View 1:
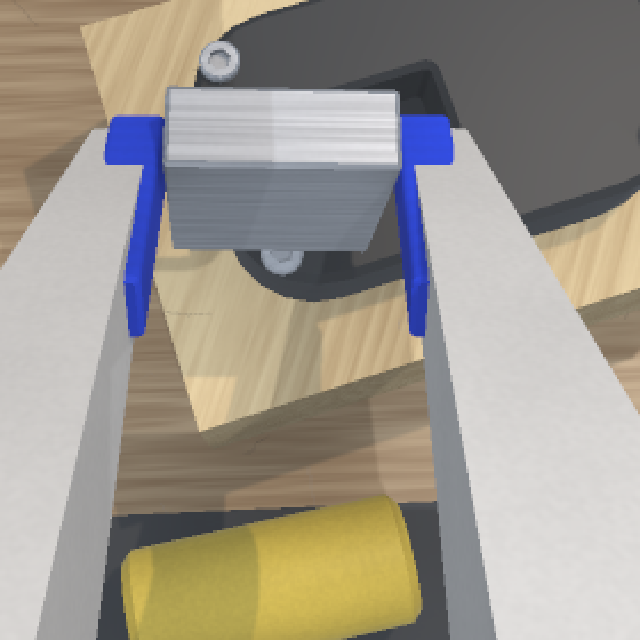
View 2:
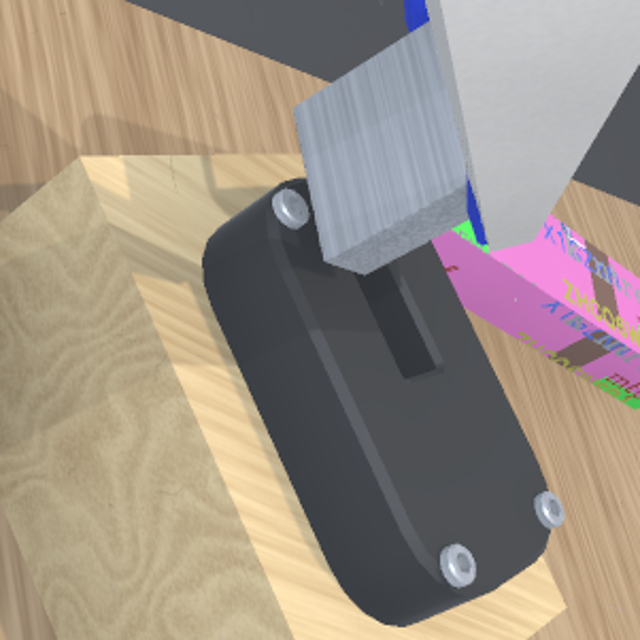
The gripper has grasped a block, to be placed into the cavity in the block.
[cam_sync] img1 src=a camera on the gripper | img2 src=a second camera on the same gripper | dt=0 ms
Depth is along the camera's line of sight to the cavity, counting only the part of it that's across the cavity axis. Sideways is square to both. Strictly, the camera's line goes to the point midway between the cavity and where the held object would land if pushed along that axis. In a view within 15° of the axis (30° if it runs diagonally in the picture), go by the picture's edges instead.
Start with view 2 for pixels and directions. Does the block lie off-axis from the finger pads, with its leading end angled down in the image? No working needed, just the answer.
no
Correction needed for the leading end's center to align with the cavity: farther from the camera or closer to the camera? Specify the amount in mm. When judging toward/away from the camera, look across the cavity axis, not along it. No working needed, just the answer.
5.7 mm farther
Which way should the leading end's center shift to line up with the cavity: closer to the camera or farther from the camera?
farther
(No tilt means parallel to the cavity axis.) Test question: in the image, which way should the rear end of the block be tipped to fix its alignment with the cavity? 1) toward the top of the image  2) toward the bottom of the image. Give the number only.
1
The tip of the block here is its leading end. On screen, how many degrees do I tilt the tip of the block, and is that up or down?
4°, down
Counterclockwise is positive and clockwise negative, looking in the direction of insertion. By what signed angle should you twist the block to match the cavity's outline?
+18°
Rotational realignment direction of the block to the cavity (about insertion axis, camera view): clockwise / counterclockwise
counterclockwise
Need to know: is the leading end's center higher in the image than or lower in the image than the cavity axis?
higher
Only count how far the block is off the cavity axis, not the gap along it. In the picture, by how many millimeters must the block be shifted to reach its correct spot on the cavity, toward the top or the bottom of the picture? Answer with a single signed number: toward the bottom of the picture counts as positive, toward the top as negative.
+16.5 mm
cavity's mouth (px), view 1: [354, 124]
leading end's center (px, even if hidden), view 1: [270, 218]
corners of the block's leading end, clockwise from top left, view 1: [178, 187], [361, 190], [362, 248], [177, 246]
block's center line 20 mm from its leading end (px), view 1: [277, 165]
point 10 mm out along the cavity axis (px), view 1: [359, 99]
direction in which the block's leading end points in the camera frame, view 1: [-0.06, 0.34, 0.94]
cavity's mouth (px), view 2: [388, 294]
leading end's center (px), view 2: [326, 192]
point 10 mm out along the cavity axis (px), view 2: [440, 262]
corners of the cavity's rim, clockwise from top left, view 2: [332, 220], [370, 216], [442, 366], [407, 377]
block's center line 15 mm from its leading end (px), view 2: [412, 142]
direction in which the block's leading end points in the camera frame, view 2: [-0.80, 0.39, 0.45]
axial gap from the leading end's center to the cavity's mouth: 4.4 mm
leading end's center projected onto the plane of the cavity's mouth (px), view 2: [304, 207]
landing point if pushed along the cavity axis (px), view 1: [270, 226]
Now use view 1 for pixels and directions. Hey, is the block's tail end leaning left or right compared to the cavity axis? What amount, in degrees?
2 degrees right
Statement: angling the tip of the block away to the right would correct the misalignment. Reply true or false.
true
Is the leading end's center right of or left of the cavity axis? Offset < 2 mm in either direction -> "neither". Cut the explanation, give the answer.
left
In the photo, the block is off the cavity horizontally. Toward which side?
The left side
